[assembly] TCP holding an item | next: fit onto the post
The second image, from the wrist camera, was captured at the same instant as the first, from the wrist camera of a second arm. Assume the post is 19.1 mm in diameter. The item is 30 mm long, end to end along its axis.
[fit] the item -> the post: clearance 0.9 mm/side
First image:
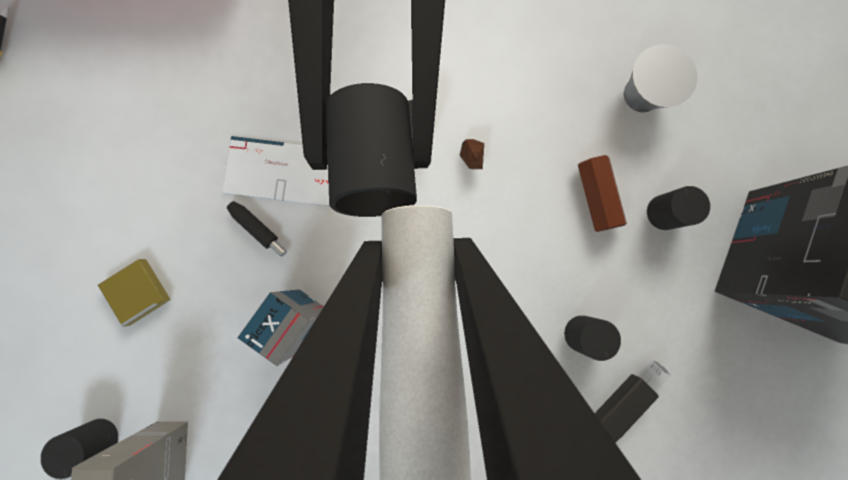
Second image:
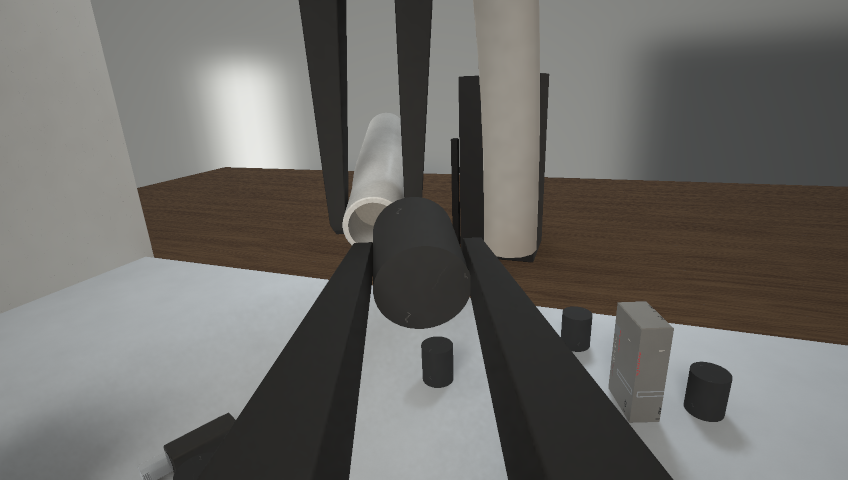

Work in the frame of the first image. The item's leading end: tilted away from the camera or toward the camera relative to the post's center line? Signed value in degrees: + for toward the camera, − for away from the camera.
+3
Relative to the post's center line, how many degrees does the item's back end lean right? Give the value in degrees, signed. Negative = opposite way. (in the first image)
-3
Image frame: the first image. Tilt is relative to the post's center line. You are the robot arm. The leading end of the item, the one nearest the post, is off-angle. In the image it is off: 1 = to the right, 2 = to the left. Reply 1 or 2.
1
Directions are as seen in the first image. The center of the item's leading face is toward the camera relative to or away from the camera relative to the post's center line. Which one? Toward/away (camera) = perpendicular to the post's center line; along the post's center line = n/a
away
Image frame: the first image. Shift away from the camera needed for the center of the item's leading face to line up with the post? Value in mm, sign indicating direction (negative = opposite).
-1.8
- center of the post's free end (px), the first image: (416, 214)
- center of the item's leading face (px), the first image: (373, 204)
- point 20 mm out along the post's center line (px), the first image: (414, 144)
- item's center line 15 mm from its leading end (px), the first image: (370, 153)
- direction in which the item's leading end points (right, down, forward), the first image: [0.09, 0.97, -0.24]
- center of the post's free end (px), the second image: (374, 226)
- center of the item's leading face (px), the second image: (412, 233)
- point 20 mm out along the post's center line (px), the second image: (370, 257)
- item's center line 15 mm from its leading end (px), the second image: (417, 258)
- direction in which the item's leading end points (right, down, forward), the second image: [-0.11, -0.46, 0.88]
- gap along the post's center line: 3.5 mm
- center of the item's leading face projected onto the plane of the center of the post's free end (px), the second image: (412, 228)
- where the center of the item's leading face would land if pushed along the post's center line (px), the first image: (373, 216)
